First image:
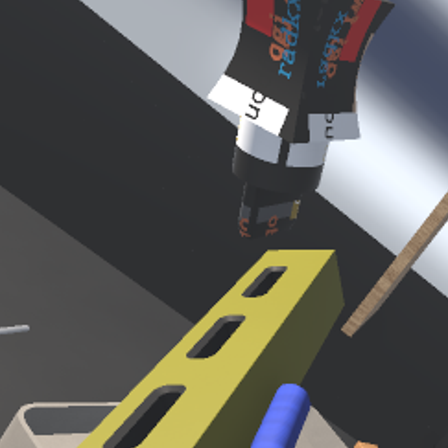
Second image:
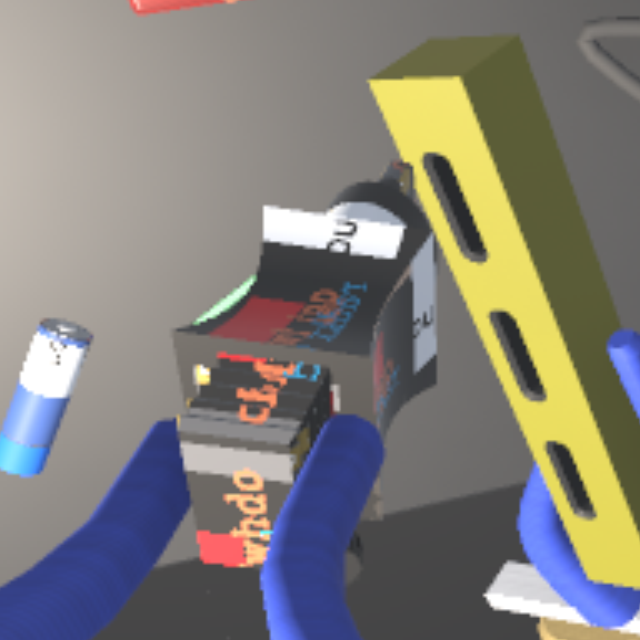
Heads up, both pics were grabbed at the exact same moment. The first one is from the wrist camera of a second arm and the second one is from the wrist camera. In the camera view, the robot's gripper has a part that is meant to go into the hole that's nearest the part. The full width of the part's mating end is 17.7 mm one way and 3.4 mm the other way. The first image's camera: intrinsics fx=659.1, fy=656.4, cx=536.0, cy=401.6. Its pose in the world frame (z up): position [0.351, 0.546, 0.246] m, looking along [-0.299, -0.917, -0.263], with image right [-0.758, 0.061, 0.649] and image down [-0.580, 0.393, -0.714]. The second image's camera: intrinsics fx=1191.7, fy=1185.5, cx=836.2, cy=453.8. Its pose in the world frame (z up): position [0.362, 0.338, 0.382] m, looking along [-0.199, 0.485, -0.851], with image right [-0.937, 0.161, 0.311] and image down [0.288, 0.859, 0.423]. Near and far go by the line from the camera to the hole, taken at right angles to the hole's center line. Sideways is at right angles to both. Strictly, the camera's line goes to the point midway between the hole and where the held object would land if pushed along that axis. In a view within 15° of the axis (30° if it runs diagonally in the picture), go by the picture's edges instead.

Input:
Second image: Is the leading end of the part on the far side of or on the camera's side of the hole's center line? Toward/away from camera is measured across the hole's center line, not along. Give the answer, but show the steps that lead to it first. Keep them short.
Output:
The second image: leading end at (405, 206), hole at (455, 209)
The first image: leading end at (266, 231), hole at (265, 280)
Let g be the gap along the axis, d the offset away from the second image's camera, and s the offset downward in the second image
s ≈ -5.0 mm
In the second image it looks 5.3 mm out along the axis: 0.75 g + 0.66 d + 0.01 s = 5.3
In the first image it looks 2.6 mm across the axis (right is positive): -0.99 d + 0.11 s = 2.6
Solving: g = 9.9 mm, d = -3.2 mm
=> Camera's side
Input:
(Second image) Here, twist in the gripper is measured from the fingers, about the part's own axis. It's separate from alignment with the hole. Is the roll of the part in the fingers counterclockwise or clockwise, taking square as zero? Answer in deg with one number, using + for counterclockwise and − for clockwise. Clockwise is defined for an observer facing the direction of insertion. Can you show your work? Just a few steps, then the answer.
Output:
Across its leading end, its midline runs from (395, 205) to (415, 208)
Square in the fingers, that would run from (395, 206) to (415, 206)
So it's rolled about 10° clockwise
=> -10
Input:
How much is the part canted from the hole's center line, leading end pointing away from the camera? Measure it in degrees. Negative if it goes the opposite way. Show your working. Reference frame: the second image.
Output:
If it were straight, the part would be seen about 51° from end-on
It's seen about 32° from end-on
Its back end leans 51 - 32 = 19° towards the camera, so its leading end points away from the camera
=> 19
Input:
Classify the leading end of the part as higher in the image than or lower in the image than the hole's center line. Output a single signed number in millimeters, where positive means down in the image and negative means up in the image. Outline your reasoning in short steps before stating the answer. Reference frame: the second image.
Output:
Leading end at (405, 206), hole at (455, 209)
Gap along the axis ≈ 10.0 mm
Pushed straight in, it lands at (443, 175)
Its miss has a component of 33.6 px up in the image
Scale that way ≈ 6.7 px/mm
Offset = 33.6 / 6.7 = 5.0 mm
=> -5.0
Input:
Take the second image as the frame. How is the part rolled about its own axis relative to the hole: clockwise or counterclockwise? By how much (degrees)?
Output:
Clockwise, 21°
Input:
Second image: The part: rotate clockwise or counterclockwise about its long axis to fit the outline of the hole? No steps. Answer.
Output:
Counterclockwise
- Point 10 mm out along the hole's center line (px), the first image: (255, 239)
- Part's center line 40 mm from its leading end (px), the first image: (301, 57)
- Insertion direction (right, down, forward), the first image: [0.00, 0.85, 0.53]
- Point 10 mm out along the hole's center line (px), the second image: (418, 241)
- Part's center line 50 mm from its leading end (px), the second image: (300, 401)
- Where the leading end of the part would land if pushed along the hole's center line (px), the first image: (275, 271)
